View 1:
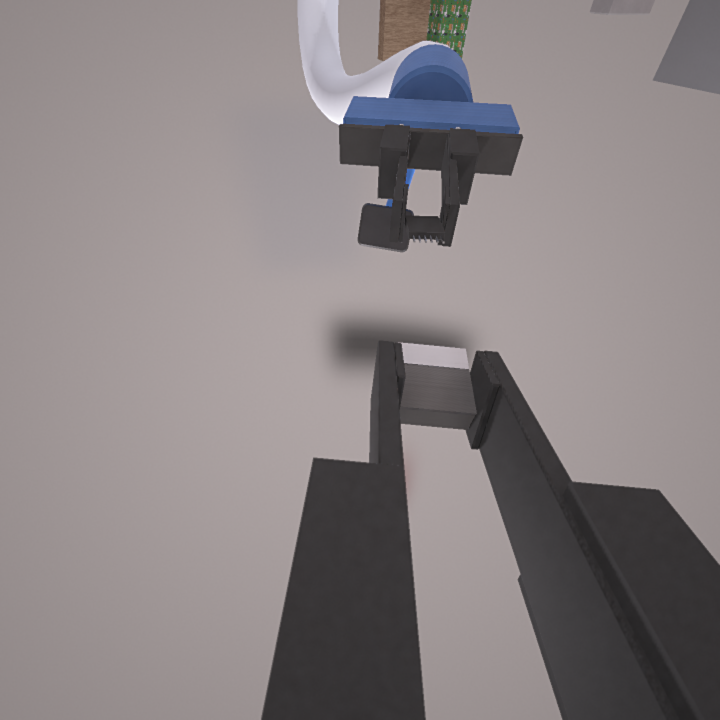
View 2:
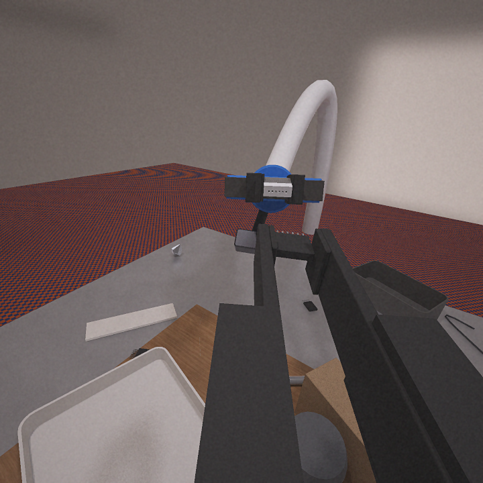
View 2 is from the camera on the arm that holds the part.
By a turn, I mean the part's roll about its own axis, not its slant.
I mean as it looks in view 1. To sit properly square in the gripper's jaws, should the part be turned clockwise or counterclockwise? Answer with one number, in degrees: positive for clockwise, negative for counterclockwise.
+1
